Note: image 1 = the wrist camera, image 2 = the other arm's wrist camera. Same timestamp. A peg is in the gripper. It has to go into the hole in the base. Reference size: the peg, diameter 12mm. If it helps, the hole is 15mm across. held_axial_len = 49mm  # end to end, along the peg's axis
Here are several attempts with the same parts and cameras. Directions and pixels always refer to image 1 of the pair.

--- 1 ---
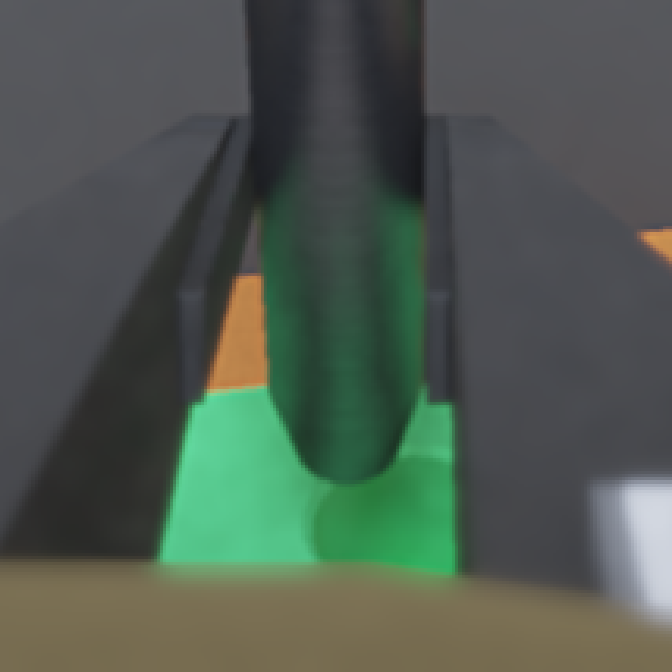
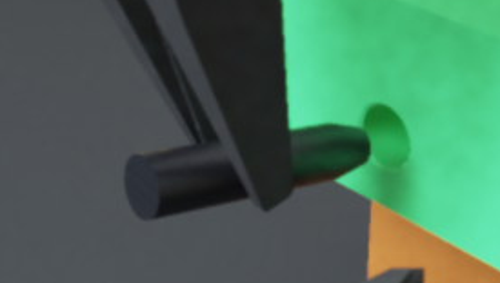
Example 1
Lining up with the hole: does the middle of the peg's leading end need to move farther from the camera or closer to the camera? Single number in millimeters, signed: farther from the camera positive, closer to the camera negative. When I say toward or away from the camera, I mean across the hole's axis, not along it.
2.7
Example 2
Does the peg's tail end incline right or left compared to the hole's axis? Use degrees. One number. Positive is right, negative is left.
4.6
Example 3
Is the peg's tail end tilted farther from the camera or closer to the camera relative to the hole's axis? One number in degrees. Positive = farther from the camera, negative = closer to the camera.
-7.6
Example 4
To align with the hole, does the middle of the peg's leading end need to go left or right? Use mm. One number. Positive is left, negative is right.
-3.5
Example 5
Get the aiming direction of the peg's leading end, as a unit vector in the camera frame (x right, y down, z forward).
[0.00, 0.84, 0.54]

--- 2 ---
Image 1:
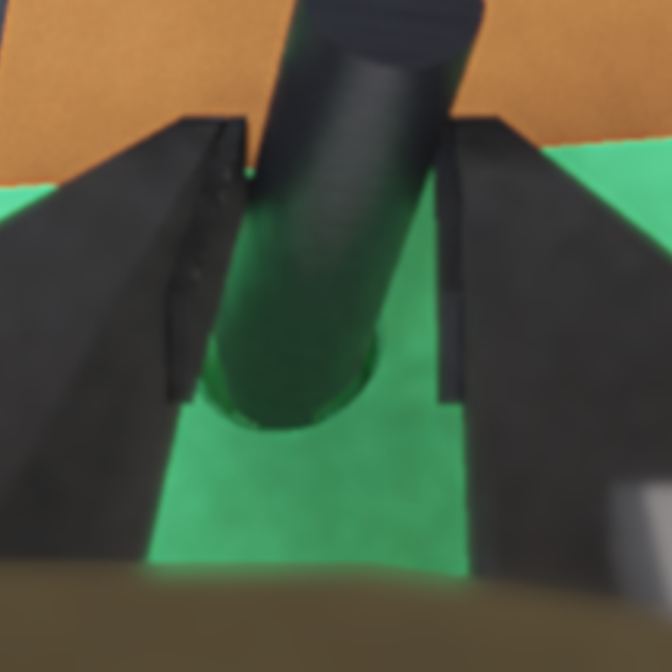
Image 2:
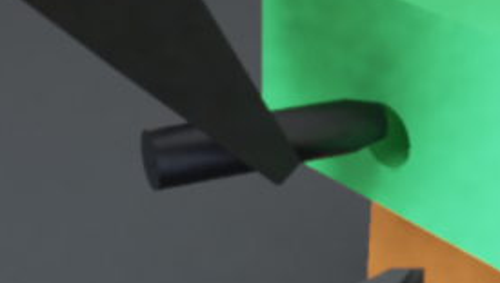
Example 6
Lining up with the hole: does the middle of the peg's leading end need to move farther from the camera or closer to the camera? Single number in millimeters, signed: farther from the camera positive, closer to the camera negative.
4.7
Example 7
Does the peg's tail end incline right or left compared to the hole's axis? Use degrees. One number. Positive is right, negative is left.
17.0
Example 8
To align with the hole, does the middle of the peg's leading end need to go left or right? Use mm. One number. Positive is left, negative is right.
-1.7
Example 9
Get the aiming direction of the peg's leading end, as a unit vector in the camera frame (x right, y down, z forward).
[-0.20, 0.69, 0.69]

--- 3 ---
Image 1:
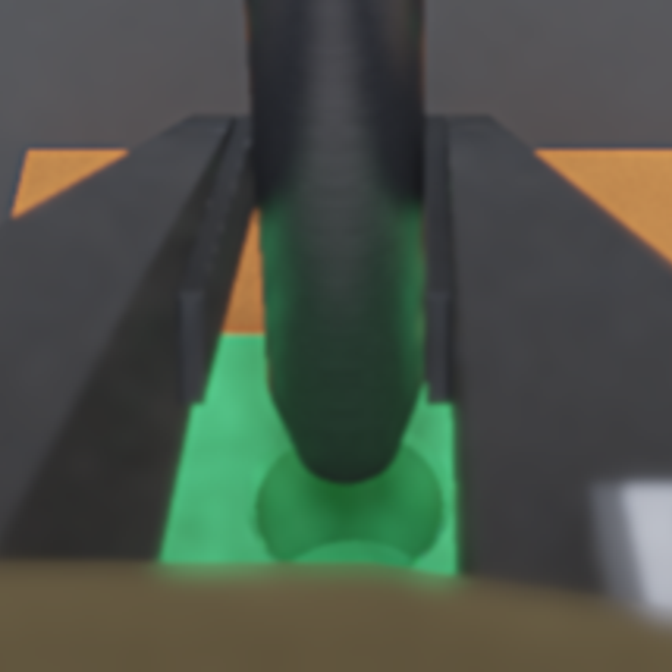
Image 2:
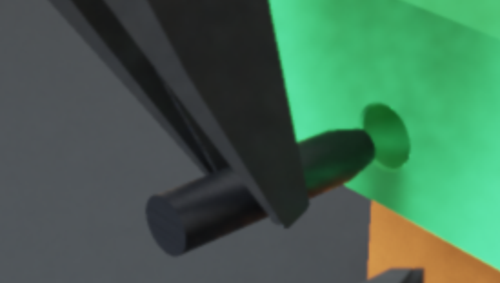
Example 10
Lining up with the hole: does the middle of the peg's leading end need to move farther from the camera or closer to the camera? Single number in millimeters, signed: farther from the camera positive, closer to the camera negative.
0.0
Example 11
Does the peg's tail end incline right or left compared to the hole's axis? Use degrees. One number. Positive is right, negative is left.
0.0
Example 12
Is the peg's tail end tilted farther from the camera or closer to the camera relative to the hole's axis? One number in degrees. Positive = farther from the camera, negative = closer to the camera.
0.0
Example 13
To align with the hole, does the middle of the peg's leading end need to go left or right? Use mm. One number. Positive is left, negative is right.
0.0
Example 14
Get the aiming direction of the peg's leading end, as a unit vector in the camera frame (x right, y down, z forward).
[0.00, 0.84, 0.54]

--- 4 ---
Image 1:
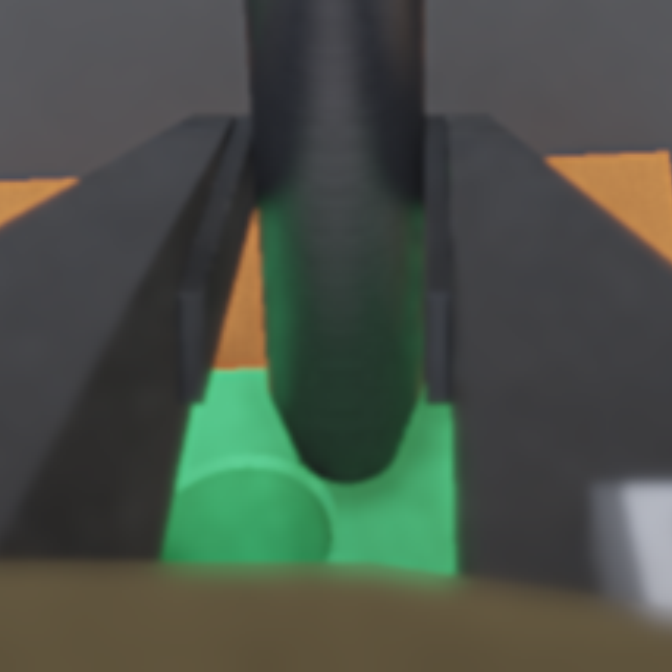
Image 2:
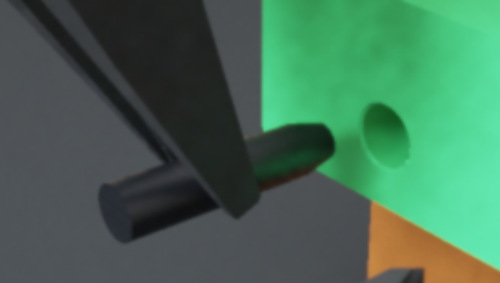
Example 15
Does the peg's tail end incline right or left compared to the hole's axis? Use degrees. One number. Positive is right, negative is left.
3.5
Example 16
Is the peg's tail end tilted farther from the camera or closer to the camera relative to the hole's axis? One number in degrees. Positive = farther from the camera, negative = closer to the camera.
0.1
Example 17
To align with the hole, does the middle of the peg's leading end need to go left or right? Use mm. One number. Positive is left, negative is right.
9.6
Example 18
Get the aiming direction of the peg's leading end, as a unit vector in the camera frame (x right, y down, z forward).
[0.00, 0.84, 0.54]
